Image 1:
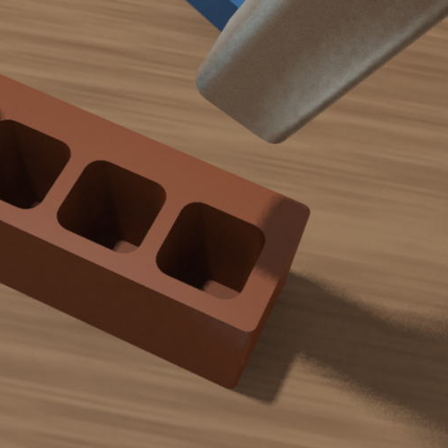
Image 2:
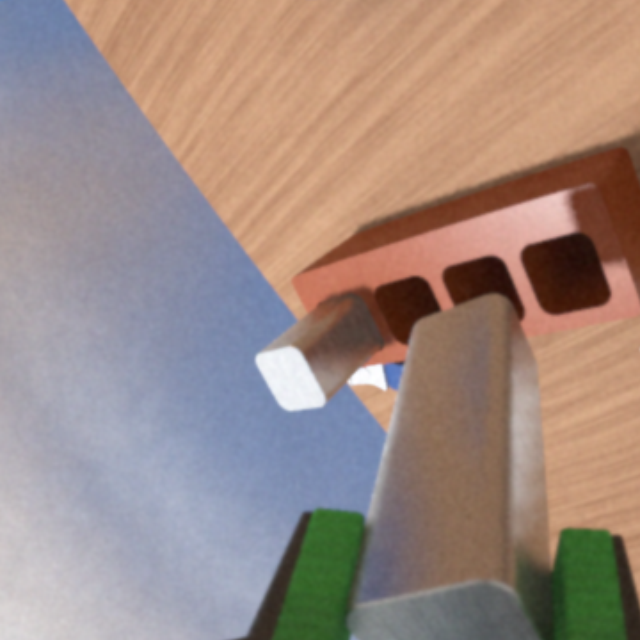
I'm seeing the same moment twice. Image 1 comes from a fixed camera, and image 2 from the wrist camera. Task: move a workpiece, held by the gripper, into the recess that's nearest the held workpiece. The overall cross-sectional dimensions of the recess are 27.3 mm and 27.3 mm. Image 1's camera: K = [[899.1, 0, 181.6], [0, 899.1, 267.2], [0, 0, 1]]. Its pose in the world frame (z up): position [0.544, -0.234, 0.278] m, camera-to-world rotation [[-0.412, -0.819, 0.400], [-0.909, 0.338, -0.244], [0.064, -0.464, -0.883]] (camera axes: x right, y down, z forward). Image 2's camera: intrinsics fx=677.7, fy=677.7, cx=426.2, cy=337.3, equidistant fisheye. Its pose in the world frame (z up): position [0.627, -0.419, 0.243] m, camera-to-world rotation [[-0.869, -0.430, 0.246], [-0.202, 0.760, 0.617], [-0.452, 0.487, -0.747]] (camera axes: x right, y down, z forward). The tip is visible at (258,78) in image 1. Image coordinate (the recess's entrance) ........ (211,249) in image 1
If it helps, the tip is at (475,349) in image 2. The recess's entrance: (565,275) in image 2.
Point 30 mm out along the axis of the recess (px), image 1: (221,194)
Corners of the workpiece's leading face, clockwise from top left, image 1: (238,5), (325,69), (279,152), (187,87)
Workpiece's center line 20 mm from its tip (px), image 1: (297,40)
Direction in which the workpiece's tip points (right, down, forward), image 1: [-0.33, 0.21, 0.92]
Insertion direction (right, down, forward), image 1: [-0.06, 0.46, 0.88]
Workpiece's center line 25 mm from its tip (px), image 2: (471,407)
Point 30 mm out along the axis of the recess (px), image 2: (536,317)
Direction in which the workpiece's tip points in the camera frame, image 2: [0.10, -0.48, 0.87]
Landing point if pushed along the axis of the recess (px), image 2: (556,247)
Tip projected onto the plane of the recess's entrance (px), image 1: (227,223)
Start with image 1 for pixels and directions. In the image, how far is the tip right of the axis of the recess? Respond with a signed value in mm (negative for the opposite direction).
3.2
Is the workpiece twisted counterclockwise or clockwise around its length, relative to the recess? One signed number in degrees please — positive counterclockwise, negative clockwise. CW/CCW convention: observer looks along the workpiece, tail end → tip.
-1.3
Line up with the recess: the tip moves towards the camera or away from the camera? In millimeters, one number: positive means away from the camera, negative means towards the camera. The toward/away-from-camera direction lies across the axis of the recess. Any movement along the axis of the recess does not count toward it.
-9.7
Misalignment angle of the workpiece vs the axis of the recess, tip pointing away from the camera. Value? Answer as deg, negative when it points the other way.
11.5
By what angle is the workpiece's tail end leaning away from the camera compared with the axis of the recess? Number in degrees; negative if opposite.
-11.5
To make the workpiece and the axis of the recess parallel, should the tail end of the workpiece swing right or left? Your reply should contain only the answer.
Left
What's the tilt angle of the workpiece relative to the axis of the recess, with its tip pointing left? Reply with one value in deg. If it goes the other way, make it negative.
18.5
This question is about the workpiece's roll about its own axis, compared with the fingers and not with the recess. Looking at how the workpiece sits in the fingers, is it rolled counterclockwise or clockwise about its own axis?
Counterclockwise
